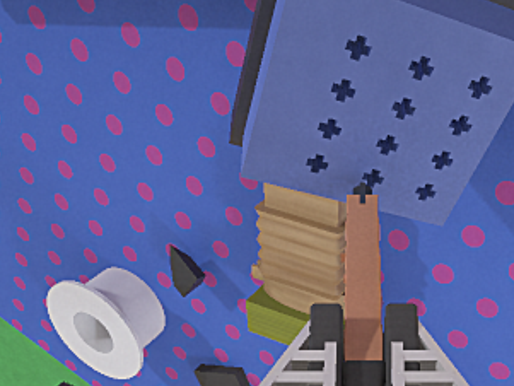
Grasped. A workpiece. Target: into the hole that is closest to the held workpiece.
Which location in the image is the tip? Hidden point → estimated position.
[362, 187]
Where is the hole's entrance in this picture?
[373, 178]
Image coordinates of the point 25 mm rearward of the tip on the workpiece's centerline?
[363, 265]
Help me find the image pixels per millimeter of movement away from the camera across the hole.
3.9
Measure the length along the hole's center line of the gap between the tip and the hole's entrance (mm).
1.9 mm
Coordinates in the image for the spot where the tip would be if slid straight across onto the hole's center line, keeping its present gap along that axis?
[373, 184]
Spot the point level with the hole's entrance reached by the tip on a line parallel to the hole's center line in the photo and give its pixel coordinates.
[361, 181]
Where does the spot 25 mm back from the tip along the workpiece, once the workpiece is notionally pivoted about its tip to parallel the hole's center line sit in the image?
[371, 270]
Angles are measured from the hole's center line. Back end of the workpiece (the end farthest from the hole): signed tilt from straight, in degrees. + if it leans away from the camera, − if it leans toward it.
-3°
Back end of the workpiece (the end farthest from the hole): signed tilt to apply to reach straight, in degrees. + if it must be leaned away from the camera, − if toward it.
3°
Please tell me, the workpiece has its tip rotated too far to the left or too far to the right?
Too far to the right.
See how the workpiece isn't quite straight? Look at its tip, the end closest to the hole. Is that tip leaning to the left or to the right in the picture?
Right
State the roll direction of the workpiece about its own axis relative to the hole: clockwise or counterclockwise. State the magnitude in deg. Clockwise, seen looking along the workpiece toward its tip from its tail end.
Counterclockwise, 20°
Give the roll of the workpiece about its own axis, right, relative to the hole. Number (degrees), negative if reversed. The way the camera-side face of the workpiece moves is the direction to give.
-20
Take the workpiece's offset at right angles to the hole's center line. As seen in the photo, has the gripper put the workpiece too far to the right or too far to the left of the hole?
It has put it too far to the left.
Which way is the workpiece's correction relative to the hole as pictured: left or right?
Right
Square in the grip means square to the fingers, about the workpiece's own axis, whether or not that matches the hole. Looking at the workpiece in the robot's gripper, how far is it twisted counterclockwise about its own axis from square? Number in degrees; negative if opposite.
+1
